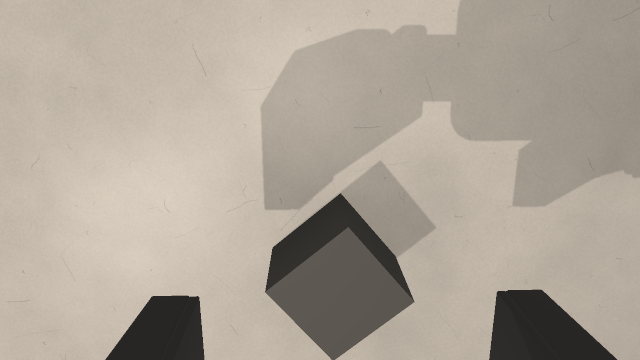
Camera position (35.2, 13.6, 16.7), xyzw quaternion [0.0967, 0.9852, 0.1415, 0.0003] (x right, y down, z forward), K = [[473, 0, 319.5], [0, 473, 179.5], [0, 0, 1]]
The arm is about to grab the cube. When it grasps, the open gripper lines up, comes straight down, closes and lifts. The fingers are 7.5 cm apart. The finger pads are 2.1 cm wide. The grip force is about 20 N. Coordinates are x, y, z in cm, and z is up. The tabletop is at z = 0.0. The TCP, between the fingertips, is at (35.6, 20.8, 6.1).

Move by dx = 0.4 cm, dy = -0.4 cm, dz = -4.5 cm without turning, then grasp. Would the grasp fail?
No.

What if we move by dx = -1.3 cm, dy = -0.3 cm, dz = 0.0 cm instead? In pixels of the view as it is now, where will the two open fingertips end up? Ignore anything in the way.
(248, 310) and (540, 305)

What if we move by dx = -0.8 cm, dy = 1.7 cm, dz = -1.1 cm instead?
(253, 355) and (510, 350)

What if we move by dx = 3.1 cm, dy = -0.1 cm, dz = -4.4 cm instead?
(142, 271) and (357, 267)

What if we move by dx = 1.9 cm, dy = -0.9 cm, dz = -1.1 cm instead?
(136, 293) and (407, 288)

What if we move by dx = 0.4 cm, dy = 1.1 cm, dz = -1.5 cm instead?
(209, 334) and (462, 330)

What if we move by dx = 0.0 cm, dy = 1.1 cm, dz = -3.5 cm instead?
(233, 299) and (456, 295)

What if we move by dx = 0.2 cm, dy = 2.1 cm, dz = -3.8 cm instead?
(237, 320) and (452, 316)
